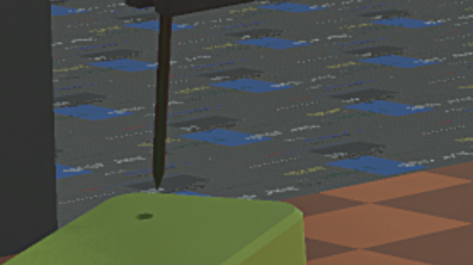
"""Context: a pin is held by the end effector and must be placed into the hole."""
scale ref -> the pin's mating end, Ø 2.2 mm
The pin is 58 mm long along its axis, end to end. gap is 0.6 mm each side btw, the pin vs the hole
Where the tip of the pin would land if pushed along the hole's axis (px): (159, 215)
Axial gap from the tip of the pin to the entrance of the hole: 4.8 mm
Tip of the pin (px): (157, 189)
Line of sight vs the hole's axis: 72°

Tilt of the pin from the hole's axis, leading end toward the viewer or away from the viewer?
Away
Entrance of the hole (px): (143, 216)
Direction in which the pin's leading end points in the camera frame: [-0.10, 0.92, 0.39]
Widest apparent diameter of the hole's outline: 20 px
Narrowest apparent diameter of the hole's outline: 6 px
